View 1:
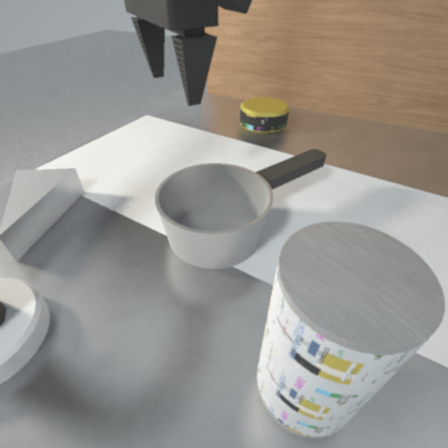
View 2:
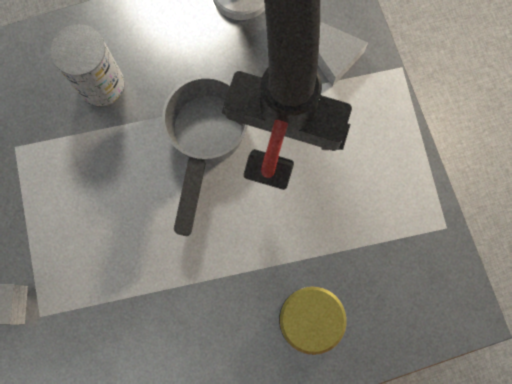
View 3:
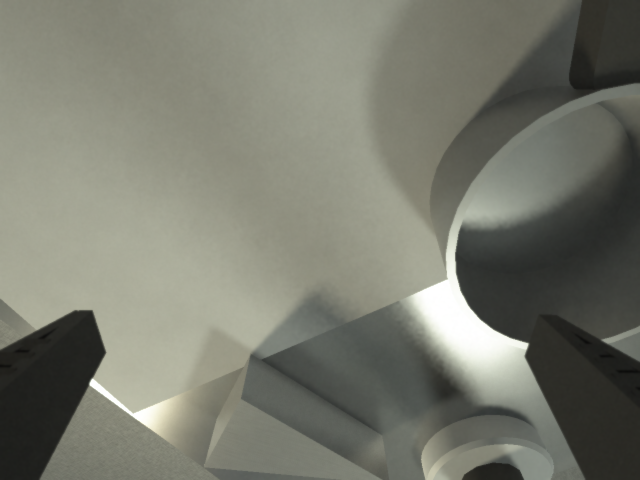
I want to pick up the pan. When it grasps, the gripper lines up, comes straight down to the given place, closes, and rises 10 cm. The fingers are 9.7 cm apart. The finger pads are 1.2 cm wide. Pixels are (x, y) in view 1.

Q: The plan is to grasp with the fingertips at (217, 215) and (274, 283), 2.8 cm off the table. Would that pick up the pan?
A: Yes
